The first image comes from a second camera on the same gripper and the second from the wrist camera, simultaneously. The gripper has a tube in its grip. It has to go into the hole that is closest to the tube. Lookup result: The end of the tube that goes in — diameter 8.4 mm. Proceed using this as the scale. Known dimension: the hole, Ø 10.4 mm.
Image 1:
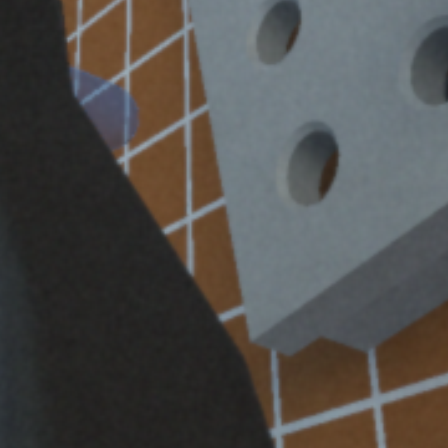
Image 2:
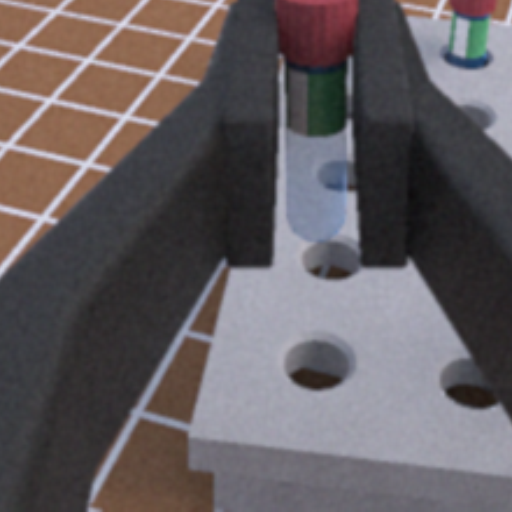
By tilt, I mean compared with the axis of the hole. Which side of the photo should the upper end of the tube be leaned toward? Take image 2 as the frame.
The right.
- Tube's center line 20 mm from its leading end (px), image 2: [316, 113]
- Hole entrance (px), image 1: [306, 165]
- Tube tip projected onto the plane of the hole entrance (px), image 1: [308, 196]
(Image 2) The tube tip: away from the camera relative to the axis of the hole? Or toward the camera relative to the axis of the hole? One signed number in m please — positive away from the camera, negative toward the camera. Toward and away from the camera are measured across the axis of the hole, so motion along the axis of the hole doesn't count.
-0.0043
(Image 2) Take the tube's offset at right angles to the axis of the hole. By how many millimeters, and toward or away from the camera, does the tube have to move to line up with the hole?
4.3 mm away from the camera.
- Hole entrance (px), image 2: [316, 359]
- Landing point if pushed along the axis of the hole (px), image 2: [307, 380]
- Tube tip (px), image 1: [133, 127]
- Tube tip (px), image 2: [316, 236]
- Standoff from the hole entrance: 0.0278 m
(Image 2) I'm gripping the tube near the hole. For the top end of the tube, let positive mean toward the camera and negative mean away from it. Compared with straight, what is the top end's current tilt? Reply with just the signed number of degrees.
-3.0
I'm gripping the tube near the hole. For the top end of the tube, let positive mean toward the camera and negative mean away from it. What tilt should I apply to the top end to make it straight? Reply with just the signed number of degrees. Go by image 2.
3.0
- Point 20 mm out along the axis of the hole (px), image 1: [184, 116]
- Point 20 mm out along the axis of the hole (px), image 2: [323, 259]
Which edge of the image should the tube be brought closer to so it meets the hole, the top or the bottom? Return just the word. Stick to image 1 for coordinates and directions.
top
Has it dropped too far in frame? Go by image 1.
Yes
